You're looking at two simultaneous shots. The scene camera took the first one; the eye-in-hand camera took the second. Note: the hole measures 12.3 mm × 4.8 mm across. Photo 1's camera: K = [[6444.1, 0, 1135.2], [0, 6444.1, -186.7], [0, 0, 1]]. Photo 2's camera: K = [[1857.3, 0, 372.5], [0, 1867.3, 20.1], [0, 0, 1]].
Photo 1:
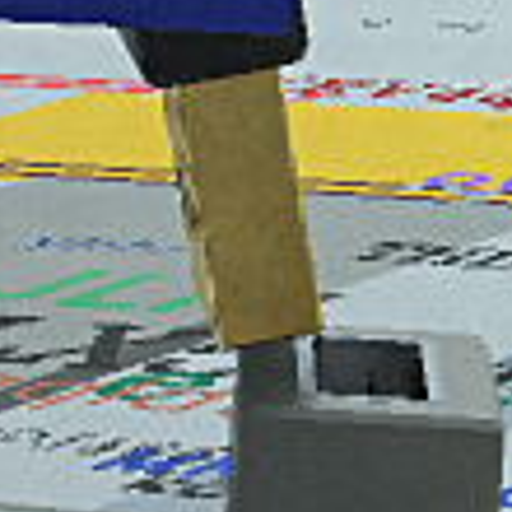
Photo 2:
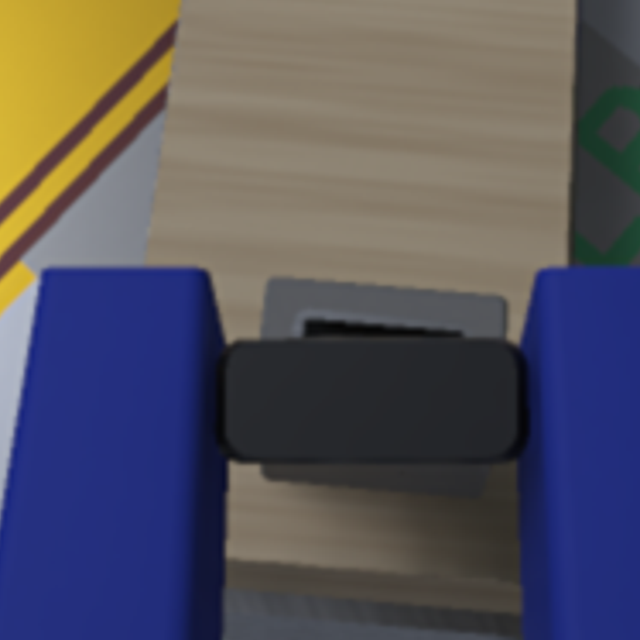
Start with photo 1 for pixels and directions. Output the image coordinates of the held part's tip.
(261, 319)
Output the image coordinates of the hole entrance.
(369, 368)
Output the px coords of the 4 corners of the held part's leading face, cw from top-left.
(198, 305), (299, 285), (326, 333), (221, 354)
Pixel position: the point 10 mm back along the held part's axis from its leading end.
(221, 95)
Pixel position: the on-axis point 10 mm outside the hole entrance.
(387, 142)
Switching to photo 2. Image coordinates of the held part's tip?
(375, 411)
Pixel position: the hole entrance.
(382, 355)
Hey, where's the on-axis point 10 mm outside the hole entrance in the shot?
(385, 313)
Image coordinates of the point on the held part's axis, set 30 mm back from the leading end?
(372, 400)
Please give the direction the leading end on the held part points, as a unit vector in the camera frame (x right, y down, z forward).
[0.01, 0.22, 0.97]
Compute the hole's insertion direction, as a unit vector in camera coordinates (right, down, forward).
[-0.02, 0.45, 0.89]
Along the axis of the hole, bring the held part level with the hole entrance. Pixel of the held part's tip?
(374, 418)
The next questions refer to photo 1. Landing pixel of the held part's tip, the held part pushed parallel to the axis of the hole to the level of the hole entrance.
(258, 360)
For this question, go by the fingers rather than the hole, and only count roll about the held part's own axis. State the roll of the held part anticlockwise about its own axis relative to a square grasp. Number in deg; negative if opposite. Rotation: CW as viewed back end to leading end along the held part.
0.1
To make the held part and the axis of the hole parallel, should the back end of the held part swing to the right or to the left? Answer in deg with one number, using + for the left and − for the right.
-14.2
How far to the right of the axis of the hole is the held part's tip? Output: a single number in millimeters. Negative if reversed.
-4.8
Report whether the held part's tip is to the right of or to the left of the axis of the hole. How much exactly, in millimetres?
left, 4.8 mm
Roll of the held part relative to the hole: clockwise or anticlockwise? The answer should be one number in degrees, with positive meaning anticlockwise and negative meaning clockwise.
4.8
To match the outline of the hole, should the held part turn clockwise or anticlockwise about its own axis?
clockwise
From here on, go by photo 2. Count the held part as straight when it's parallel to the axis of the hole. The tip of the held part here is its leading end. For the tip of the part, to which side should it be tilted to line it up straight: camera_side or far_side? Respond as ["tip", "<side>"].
["tip", "camera_side"]
